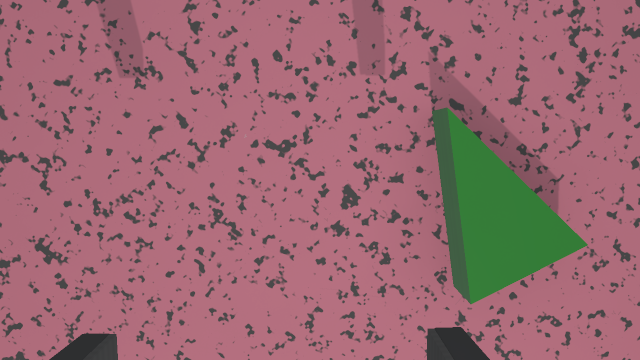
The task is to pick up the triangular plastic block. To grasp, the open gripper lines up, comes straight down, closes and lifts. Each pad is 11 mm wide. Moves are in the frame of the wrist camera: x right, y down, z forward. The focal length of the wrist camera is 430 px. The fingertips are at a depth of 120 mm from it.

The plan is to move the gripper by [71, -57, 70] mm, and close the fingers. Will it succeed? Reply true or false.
true
